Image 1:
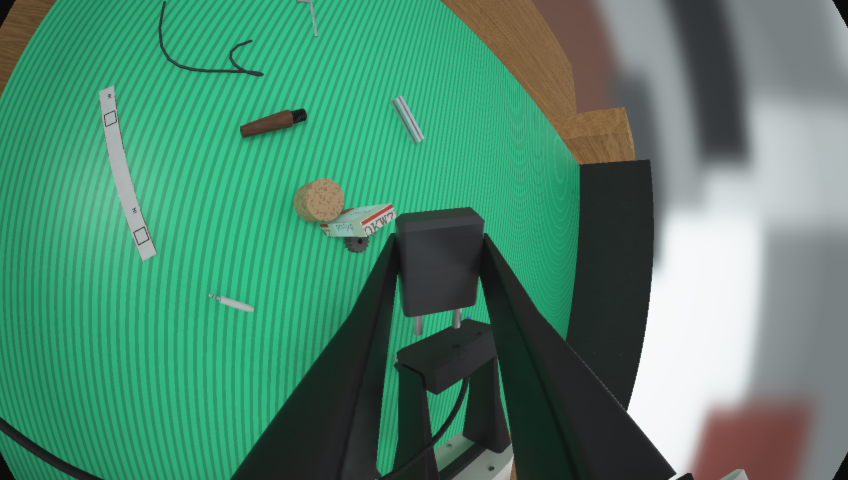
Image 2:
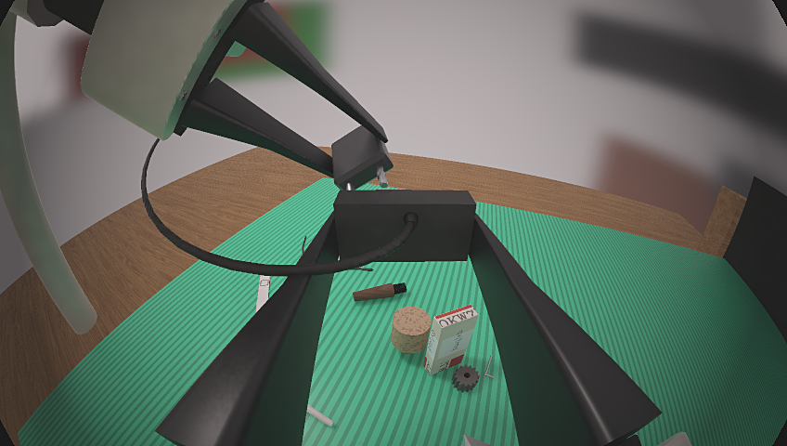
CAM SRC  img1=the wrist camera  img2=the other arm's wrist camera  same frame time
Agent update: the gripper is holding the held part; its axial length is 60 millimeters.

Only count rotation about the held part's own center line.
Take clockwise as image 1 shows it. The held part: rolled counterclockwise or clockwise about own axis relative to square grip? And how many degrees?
Counterclockwise, 15°
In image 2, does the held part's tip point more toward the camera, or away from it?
Toward
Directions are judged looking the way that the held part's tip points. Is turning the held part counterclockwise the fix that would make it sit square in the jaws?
No
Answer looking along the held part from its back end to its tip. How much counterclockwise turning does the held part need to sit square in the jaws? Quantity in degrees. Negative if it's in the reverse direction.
-15
